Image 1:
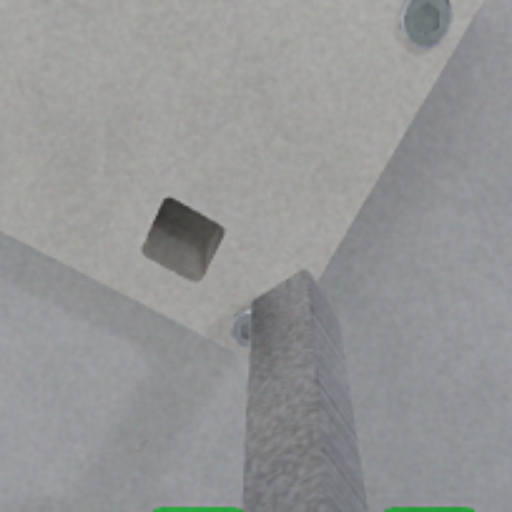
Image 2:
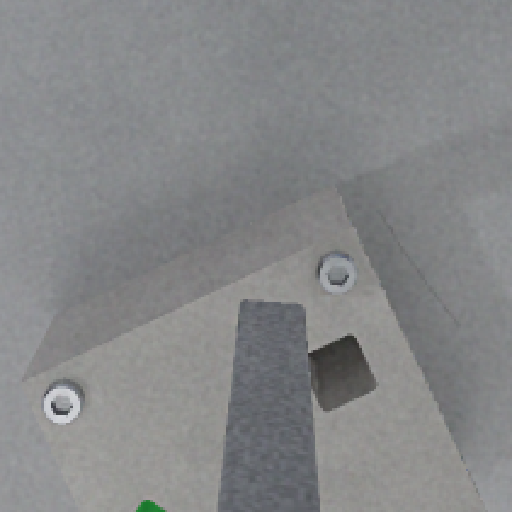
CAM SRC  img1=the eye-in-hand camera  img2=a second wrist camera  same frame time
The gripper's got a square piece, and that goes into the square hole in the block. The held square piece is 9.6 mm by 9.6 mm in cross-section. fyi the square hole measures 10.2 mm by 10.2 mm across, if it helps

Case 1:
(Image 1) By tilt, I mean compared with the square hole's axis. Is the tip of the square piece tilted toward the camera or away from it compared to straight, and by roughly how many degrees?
Away from the camera, 2°

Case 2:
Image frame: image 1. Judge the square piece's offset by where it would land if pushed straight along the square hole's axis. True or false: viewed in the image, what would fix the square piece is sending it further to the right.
False

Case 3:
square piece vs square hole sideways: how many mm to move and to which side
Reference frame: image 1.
17.9 mm, left

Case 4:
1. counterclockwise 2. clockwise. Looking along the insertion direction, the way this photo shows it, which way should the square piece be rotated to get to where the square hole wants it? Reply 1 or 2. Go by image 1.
1

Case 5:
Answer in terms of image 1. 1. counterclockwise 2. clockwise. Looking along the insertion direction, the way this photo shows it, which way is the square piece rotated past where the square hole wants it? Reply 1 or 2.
2

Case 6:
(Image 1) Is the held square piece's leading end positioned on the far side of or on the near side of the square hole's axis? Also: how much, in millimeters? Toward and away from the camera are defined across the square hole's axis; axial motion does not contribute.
far side, 0.4 mm

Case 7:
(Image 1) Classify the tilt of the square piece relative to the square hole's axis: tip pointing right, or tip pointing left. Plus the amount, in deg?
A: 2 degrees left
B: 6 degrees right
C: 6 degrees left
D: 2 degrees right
A

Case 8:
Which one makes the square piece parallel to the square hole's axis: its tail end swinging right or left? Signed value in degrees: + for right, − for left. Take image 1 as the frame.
-2
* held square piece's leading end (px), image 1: (295,312)
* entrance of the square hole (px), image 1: (183,241)
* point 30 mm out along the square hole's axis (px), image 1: (156,325)
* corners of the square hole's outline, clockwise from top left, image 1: (165,193), (227,228), (199,285), (139,253)
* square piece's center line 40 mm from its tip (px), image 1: (303,459)
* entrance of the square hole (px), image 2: (338,373)
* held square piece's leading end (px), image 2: (270,333)
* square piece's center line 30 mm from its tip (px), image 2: (268,451)
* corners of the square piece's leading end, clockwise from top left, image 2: (239,298), (305,303), (301,369), (236,364)
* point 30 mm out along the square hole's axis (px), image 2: (365,484)
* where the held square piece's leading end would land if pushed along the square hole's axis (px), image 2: (266,291)
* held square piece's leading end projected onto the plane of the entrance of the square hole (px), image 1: (297,269)

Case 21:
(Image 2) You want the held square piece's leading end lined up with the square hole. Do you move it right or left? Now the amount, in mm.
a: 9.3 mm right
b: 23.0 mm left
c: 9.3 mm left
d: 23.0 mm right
a

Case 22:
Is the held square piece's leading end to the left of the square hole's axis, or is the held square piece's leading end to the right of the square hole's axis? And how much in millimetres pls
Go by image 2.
left, 9.3 mm
